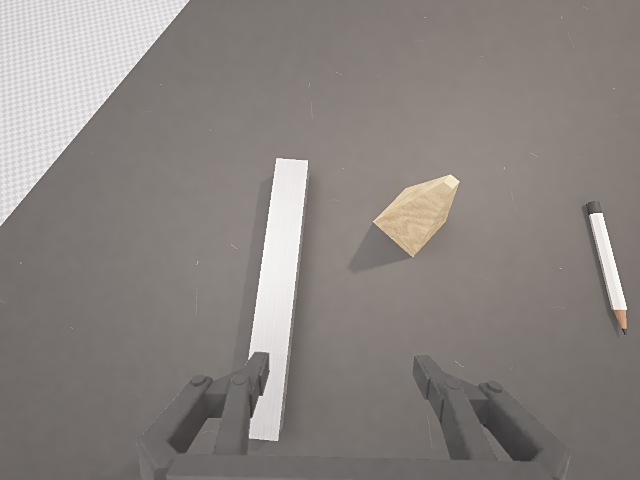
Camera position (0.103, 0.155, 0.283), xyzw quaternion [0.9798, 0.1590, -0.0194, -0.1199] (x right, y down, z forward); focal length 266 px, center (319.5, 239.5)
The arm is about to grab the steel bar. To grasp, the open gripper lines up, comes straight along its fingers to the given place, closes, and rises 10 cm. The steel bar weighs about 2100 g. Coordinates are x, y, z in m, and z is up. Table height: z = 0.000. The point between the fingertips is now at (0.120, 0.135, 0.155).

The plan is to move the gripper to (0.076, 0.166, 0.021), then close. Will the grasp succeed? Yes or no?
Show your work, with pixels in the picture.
Open fingertips: (264, 285) and (330, 286)
Their height above the table: 0.021 m
Way in: a finger hits the steel bar at (257, 295).
Answer: No
